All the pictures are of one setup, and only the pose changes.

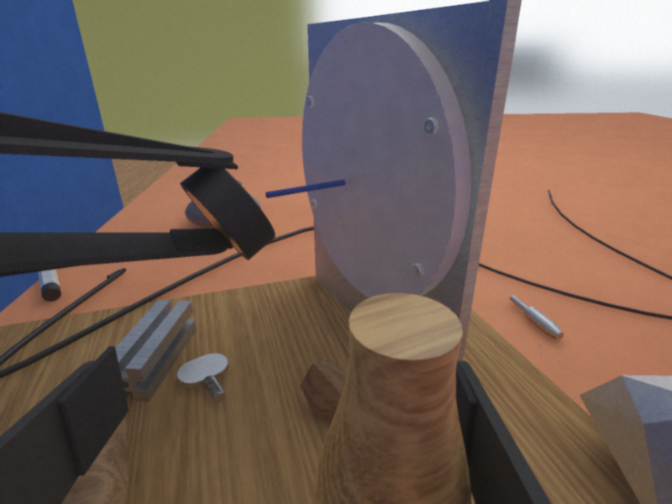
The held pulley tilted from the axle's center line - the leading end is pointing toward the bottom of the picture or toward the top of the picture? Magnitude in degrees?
up, 29 degrees
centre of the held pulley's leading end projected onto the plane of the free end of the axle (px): (265, 196)
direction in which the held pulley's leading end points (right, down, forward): [0.71, -0.66, 0.24]

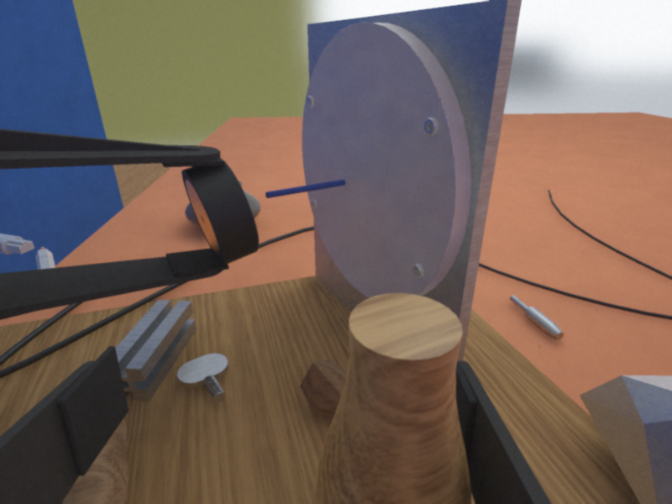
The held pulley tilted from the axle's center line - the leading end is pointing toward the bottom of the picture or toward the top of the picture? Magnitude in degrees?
up, 10 degrees
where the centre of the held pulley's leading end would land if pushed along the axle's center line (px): (266, 201)
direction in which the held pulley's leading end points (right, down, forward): [0.84, -0.39, 0.37]

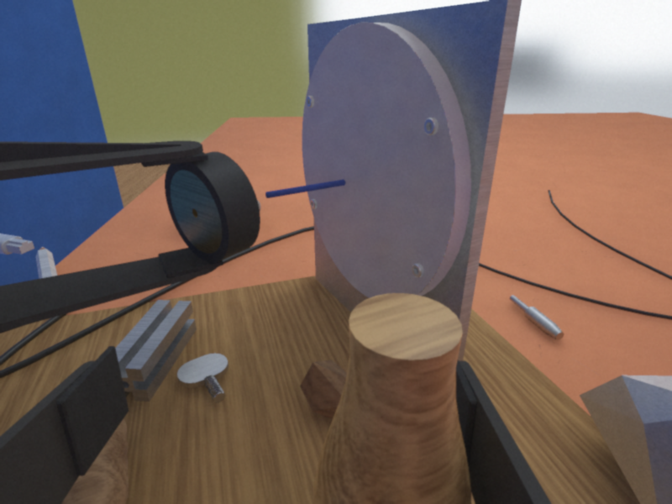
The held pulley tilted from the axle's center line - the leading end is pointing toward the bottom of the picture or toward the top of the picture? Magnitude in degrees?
up, 8 degrees
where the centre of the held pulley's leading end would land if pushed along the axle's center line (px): (267, 195)
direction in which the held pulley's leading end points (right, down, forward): [0.64, -0.36, 0.68]

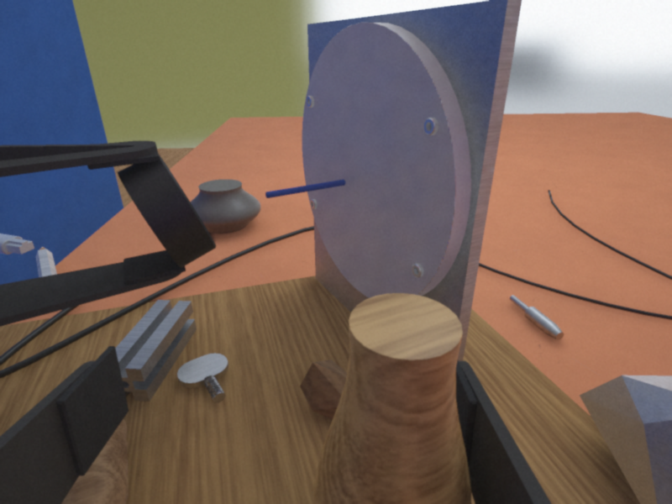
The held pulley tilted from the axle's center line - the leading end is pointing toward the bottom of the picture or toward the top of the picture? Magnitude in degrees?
up, 19 degrees
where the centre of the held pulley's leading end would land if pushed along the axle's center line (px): (268, 188)
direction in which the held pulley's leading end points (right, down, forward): [0.81, -0.52, 0.26]

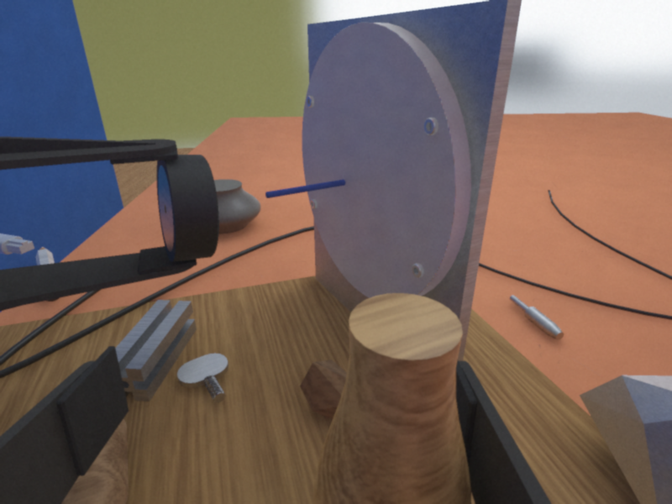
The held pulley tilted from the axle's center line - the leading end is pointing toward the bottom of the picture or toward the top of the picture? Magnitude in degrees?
down, 6 degrees
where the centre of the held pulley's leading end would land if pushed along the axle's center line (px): (265, 196)
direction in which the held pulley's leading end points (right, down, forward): [0.86, -0.11, 0.50]

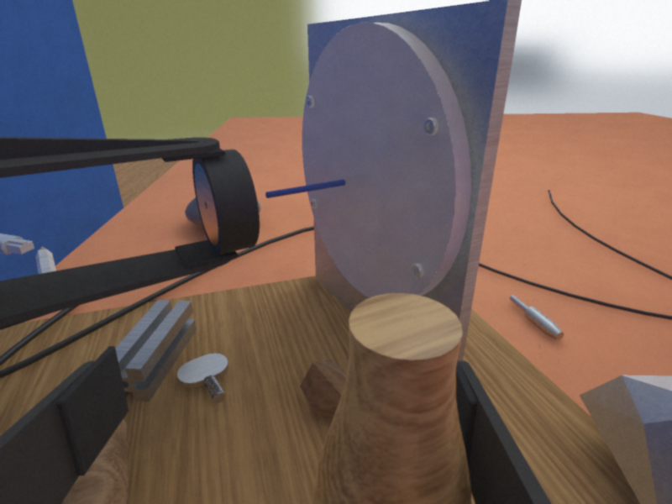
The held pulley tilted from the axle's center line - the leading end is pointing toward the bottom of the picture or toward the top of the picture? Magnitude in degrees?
0 degrees
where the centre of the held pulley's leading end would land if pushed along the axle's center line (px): (266, 195)
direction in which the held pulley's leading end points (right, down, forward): [0.87, -0.22, 0.44]

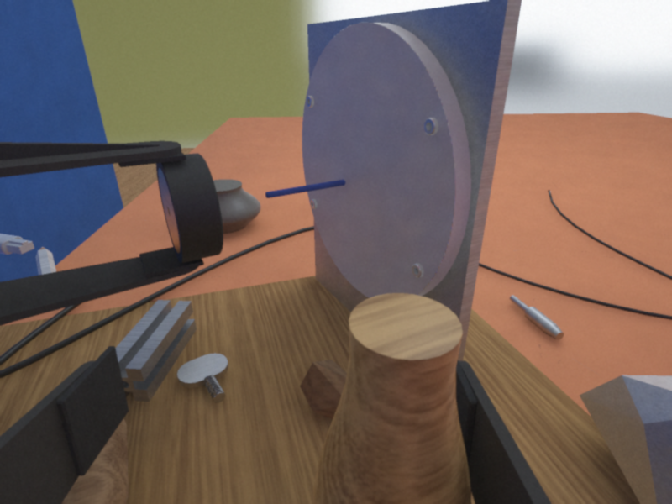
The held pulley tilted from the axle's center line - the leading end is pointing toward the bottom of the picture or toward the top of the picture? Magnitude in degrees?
0 degrees
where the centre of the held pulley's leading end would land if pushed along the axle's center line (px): (266, 195)
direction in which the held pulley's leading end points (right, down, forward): [0.87, -0.22, 0.45]

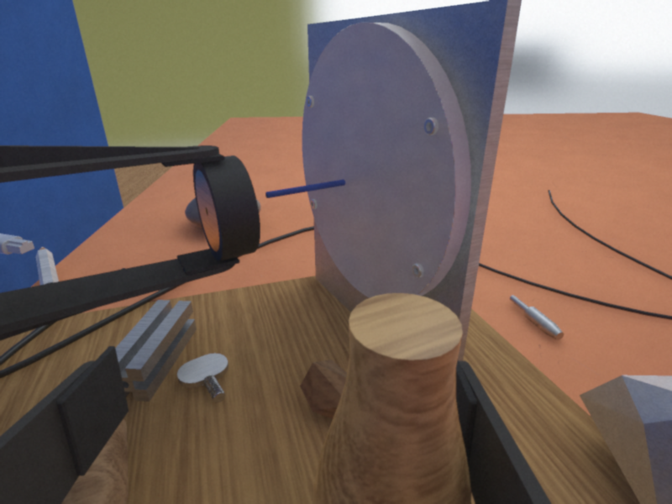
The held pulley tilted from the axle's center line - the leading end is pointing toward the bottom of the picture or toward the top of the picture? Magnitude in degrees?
0 degrees
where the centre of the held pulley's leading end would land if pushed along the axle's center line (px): (266, 200)
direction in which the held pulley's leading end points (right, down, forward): [0.87, -0.22, 0.44]
